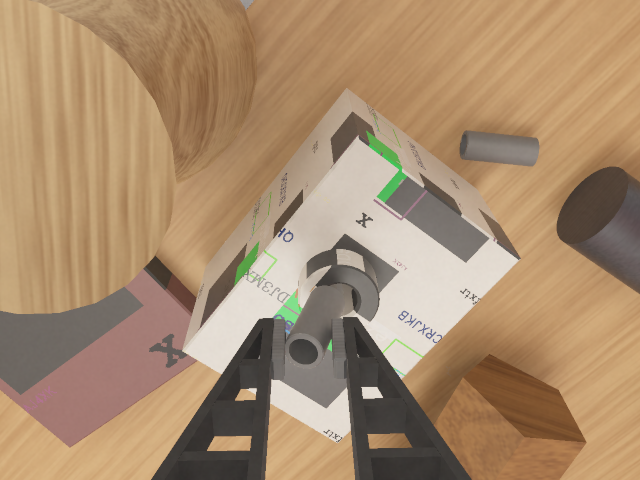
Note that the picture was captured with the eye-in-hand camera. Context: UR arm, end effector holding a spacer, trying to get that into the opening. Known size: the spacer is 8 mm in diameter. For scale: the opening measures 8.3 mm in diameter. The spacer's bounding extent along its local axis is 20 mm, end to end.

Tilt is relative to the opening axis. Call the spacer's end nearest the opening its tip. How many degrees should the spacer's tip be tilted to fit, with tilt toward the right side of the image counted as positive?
-15°
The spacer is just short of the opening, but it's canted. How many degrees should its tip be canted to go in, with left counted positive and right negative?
+15°
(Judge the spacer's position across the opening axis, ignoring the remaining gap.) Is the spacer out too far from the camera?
No
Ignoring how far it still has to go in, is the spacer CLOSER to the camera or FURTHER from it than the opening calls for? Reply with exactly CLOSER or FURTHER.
CLOSER
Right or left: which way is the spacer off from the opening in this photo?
It's off to the left.
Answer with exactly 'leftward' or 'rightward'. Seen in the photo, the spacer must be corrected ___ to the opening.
rightward
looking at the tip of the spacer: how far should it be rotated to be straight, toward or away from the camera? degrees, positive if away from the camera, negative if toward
-2°
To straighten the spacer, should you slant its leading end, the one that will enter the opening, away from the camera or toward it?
toward
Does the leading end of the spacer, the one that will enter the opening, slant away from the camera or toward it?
away
